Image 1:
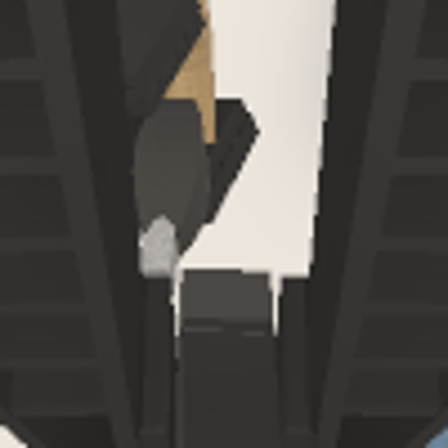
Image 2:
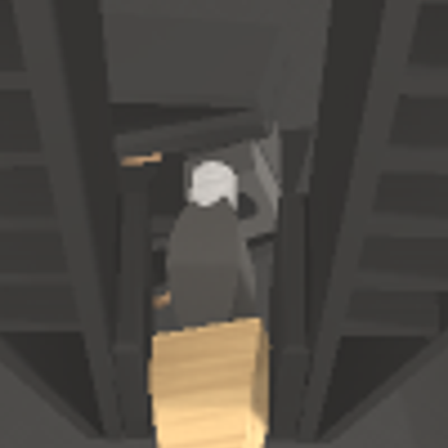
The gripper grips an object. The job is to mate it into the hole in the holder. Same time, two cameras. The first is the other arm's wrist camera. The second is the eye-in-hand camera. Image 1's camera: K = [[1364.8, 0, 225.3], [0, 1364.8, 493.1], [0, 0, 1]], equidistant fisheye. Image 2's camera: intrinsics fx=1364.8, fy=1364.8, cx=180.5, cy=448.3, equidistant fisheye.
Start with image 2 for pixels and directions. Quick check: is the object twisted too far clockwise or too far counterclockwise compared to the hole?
clockwise
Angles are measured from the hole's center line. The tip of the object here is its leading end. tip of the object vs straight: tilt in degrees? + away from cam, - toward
-5°
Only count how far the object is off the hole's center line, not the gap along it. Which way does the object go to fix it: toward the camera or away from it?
Away from the camera, 6 mm.
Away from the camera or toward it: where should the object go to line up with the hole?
Away from it
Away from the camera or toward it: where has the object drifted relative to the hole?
Toward it
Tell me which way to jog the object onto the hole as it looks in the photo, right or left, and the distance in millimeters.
Right, 2 millimeters
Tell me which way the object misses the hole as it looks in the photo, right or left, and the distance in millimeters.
Left, 2 millimeters
